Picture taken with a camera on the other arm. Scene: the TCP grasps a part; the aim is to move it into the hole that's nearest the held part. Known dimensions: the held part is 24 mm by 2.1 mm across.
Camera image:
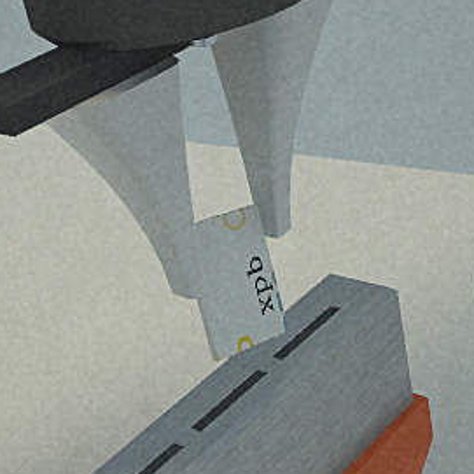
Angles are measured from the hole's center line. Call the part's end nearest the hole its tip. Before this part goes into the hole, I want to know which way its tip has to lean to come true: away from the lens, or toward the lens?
Away from the lens

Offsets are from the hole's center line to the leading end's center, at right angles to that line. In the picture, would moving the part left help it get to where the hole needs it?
Yes

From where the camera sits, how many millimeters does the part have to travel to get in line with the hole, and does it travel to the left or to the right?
8.5 mm, to the left

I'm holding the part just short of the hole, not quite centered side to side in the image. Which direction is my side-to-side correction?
Leftward.
